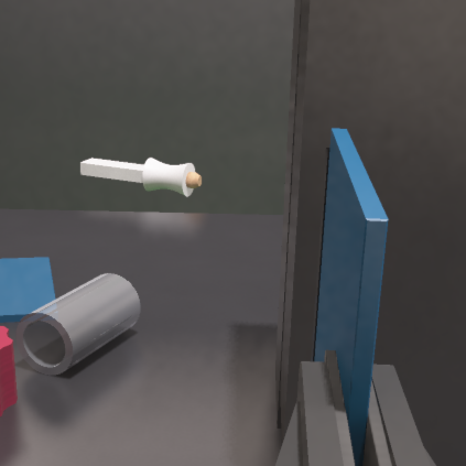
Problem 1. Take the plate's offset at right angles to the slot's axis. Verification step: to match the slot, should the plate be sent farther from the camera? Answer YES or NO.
YES
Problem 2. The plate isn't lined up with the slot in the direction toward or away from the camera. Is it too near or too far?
Too near
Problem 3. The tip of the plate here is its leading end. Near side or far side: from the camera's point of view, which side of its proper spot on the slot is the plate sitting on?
Near side
